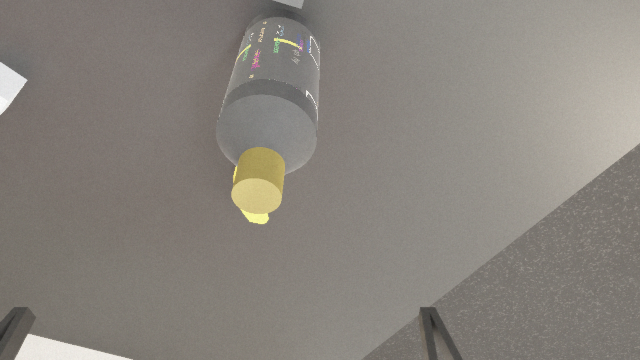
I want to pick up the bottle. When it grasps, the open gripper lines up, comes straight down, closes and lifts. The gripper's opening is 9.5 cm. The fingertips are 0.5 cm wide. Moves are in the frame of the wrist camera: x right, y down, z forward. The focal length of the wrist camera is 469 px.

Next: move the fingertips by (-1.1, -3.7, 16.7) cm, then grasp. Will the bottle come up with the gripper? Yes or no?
Yes

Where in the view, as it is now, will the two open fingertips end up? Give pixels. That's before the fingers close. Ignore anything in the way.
(184, 173) and (341, 171)

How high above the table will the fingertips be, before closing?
15.6 cm
